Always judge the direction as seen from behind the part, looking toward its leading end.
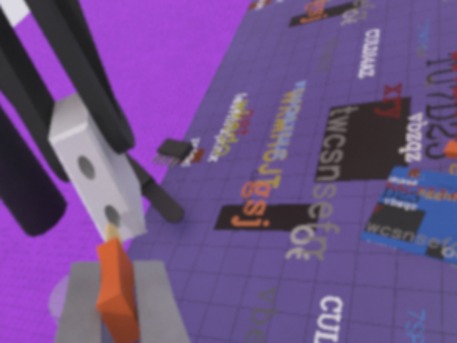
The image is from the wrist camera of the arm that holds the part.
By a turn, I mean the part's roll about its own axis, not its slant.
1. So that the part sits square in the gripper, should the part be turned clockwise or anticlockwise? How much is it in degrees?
Clockwise, 26°
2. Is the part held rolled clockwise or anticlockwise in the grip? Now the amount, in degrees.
Anticlockwise, 26°
